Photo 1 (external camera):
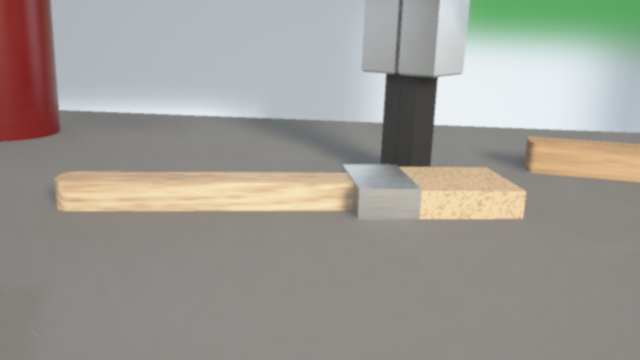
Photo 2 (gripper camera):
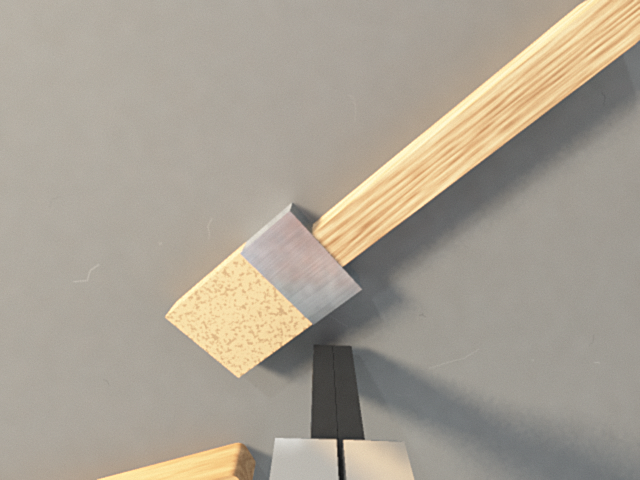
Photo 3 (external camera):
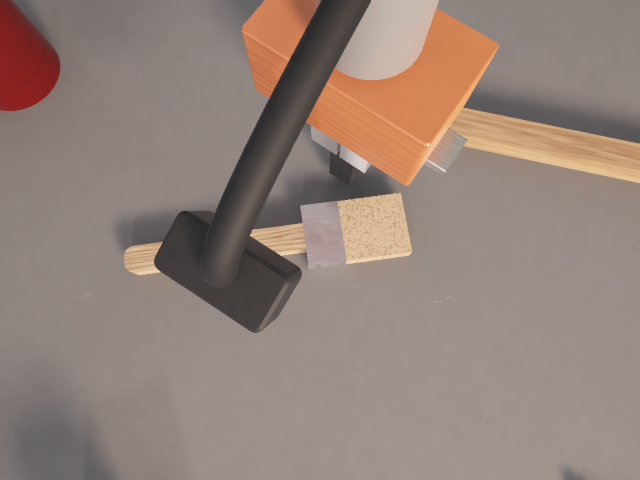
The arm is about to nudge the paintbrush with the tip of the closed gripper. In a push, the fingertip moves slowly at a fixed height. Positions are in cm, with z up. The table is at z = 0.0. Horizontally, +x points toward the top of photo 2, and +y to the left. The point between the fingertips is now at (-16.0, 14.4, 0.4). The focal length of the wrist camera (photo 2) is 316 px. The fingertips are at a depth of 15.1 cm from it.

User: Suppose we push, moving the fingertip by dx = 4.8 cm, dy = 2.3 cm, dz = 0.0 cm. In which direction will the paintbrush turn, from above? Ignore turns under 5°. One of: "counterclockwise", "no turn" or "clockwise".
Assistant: clockwise
